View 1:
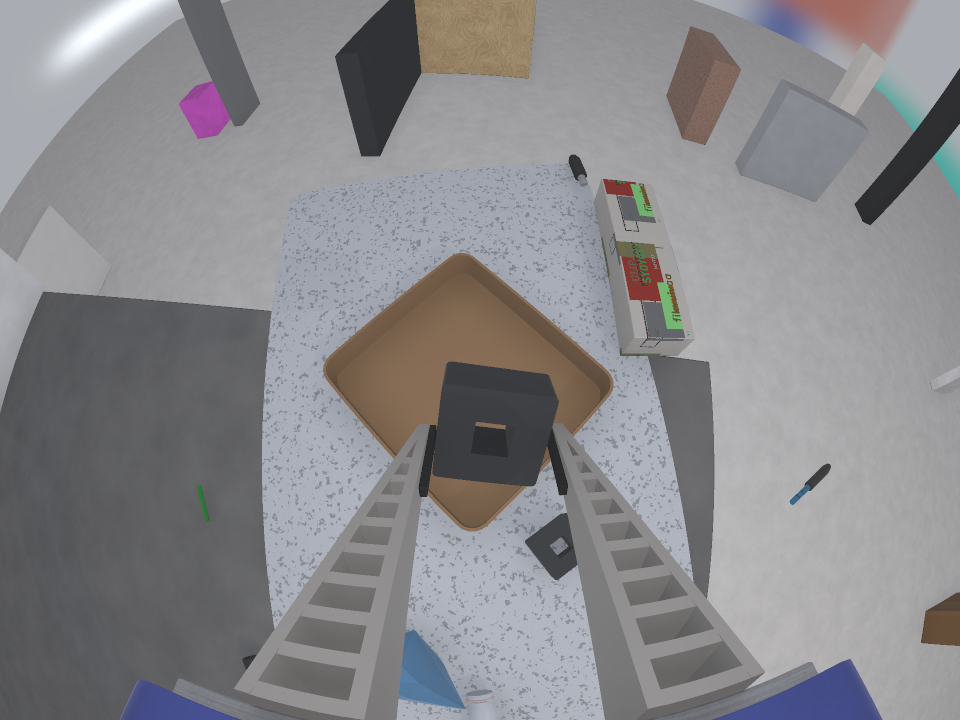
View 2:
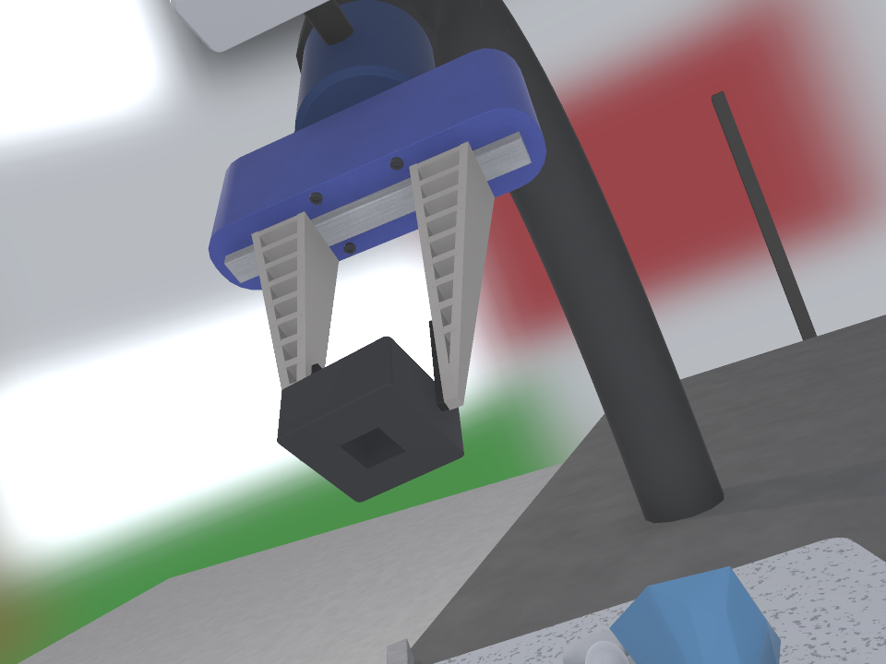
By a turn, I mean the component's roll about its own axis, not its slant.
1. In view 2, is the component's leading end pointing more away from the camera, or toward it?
toward
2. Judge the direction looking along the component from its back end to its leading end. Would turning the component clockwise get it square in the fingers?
no
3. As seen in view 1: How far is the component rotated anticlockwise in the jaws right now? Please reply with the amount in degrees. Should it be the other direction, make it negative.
-9
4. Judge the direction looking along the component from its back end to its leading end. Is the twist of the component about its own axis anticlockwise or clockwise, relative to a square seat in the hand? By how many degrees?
clockwise, 9°
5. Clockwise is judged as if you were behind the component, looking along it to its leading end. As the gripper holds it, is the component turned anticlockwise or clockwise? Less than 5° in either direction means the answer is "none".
clockwise
